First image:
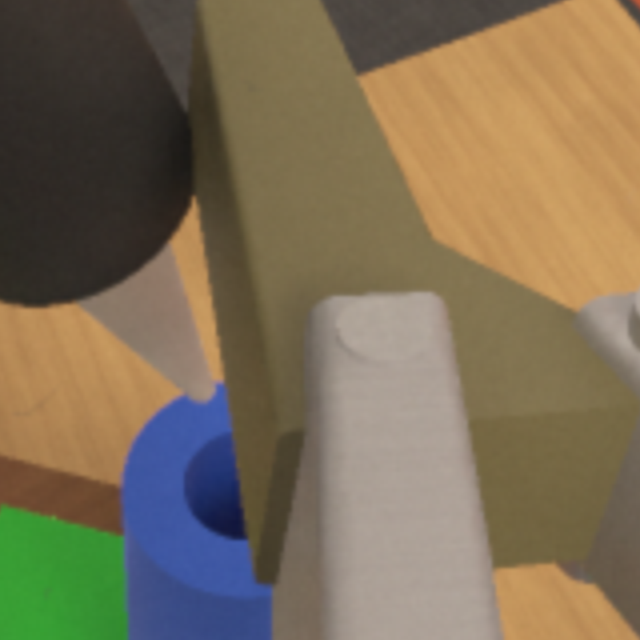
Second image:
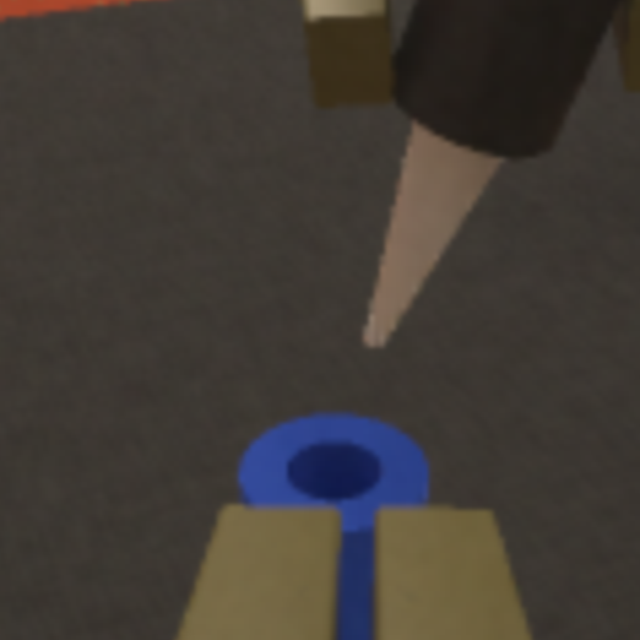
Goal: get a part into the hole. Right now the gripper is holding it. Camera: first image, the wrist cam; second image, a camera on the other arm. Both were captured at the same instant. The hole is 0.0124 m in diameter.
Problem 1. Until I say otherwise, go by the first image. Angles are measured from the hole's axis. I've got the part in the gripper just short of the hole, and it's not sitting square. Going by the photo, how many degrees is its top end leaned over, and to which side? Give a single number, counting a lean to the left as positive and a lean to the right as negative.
18°
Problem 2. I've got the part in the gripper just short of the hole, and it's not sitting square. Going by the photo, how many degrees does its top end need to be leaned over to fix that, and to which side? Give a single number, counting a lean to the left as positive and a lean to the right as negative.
-18°
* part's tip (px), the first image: [202, 391]
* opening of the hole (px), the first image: [246, 484]
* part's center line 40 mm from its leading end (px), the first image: [28, 129]
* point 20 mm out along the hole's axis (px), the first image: [257, 389]
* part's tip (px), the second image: [373, 342]
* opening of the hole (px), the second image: [334, 470]
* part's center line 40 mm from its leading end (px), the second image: [495, 51]
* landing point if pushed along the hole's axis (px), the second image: [370, 471]
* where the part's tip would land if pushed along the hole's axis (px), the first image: [198, 486]
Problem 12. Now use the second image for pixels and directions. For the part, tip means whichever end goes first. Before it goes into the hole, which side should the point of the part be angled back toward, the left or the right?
It should be angled back toward the right.
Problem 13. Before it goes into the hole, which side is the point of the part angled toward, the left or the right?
It's angled toward the left.
